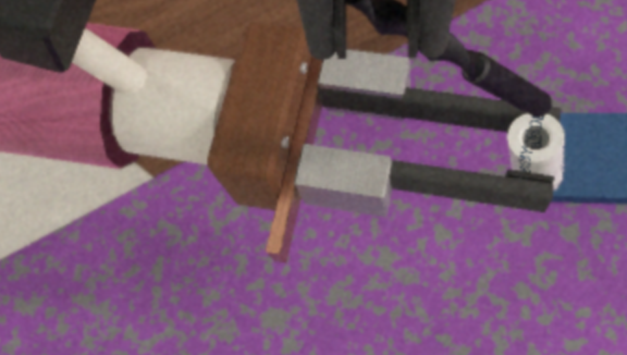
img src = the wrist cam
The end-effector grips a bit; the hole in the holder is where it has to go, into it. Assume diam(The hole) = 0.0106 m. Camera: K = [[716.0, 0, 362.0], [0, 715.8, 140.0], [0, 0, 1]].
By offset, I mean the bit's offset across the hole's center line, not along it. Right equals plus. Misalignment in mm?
2.1 mm

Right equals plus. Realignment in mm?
-2.1 mm

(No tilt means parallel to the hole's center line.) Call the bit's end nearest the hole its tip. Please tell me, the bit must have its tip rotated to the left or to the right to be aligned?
To the left.

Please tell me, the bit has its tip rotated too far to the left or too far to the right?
Too far to the right.

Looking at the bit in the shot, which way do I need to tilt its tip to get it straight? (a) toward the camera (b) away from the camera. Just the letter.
a

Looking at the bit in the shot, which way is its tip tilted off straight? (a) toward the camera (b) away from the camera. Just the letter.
b

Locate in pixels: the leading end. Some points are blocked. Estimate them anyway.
(540, 104)

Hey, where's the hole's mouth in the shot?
(535, 136)

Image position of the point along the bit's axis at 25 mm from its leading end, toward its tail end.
(510, 87)

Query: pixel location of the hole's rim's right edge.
(549, 136)

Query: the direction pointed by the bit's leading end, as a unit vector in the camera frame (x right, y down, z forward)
[0.59, 0.19, 0.78]

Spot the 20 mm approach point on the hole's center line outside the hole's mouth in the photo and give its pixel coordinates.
(534, 113)

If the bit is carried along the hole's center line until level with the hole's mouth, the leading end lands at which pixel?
(541, 133)
